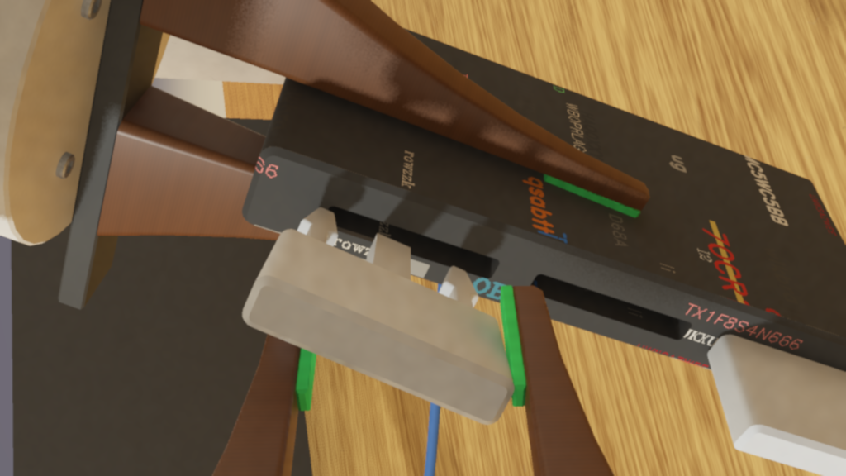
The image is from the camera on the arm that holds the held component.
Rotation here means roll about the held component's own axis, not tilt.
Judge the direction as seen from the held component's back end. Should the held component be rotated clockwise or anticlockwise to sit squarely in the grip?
Anticlockwise
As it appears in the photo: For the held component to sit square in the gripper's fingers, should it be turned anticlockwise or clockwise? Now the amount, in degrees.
Anticlockwise, 25.9 degrees
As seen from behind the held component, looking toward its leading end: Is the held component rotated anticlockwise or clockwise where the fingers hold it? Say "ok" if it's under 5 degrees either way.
Clockwise
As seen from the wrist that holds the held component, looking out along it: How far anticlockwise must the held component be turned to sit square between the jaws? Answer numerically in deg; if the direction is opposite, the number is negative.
25.9
